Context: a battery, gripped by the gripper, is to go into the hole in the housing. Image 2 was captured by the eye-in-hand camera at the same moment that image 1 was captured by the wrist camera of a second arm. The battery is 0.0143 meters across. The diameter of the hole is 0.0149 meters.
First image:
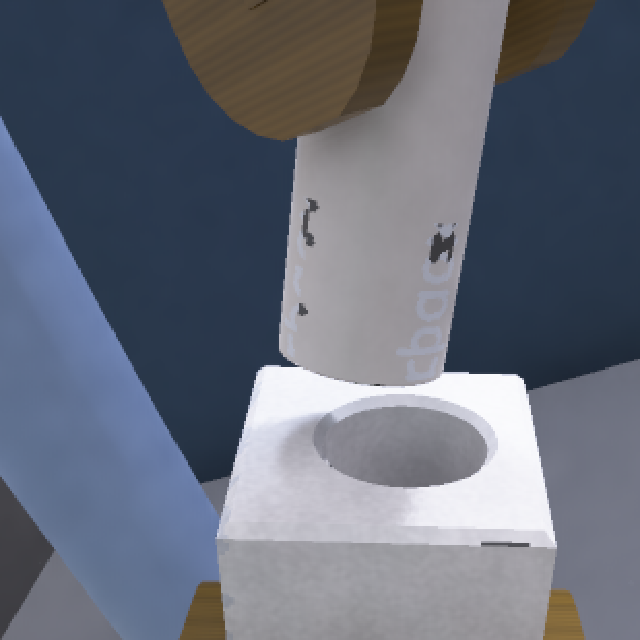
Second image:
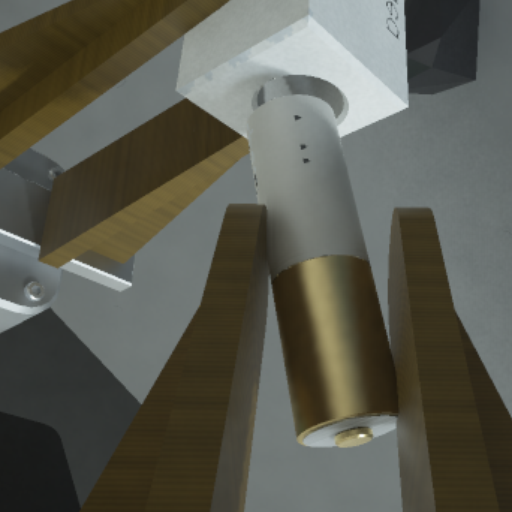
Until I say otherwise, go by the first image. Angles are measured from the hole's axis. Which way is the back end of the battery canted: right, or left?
It's canted right.
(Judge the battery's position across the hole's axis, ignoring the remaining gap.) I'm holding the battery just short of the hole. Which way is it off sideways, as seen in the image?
Left.
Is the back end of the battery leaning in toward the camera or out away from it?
away
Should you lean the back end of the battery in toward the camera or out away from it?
toward
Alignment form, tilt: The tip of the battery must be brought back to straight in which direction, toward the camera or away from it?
The tip must be brought back 9° away from the camera.
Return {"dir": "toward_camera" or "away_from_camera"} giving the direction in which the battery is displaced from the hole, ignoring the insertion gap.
{"dir": "away_from_camera"}
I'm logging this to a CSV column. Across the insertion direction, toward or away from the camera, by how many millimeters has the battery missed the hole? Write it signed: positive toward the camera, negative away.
-2
